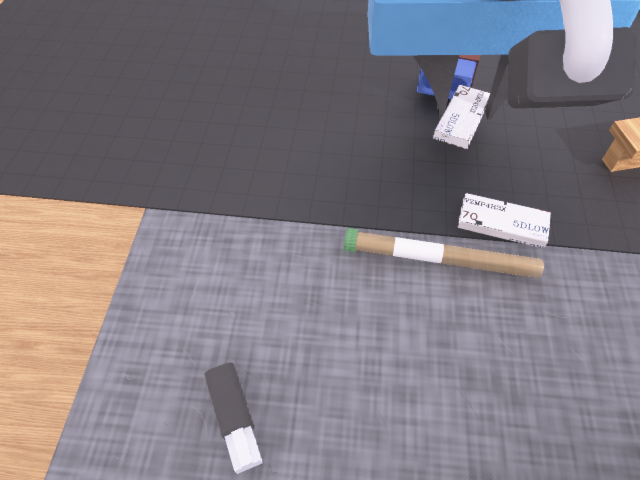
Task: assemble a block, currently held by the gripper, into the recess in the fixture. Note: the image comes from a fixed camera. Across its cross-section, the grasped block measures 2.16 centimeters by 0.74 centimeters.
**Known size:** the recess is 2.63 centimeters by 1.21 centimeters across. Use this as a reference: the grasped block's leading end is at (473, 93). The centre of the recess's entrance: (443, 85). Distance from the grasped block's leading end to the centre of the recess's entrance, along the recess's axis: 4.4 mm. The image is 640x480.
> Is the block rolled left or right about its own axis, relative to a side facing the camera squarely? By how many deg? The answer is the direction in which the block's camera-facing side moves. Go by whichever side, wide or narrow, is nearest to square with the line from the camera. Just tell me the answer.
9° left
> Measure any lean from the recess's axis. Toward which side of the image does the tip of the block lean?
Right
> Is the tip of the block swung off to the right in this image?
Yes.
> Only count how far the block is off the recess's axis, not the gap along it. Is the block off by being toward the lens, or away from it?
Toward the lens, 2.3 mm.
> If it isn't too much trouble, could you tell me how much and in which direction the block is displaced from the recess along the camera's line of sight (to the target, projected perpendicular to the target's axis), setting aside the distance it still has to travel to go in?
2.3 mm toward the camera
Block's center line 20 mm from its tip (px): (464, 112)
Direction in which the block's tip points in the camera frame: [0.45, -0.73, 0.51]
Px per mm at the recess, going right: 1.5
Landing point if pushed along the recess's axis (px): (474, 89)
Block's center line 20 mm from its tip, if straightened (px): (468, 113)
